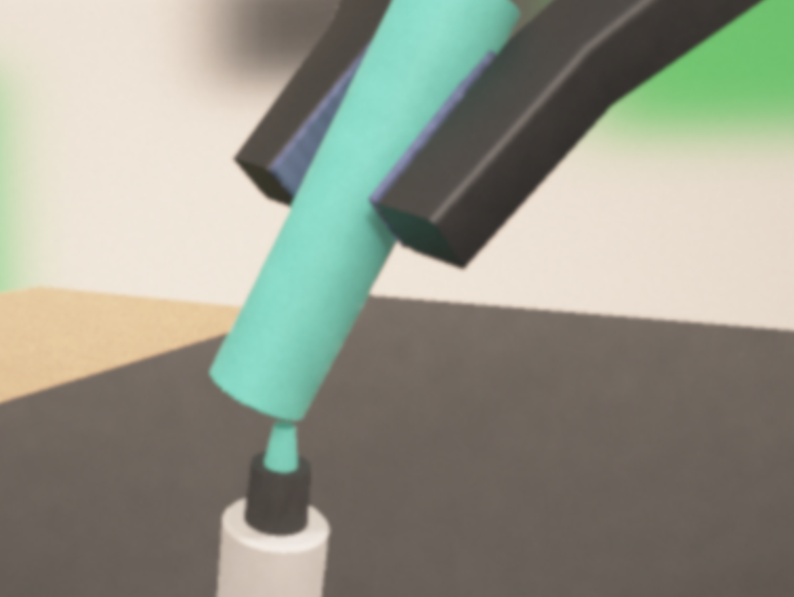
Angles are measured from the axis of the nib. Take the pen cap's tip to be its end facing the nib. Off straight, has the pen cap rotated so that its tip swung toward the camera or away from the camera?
Toward the camera

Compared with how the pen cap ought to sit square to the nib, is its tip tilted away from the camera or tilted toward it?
Toward it

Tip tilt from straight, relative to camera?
6° toward the camera.

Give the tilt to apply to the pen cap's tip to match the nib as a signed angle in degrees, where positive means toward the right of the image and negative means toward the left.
+22°

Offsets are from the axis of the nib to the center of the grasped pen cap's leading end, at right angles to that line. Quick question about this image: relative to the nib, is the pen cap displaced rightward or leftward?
It's displaced leftward.
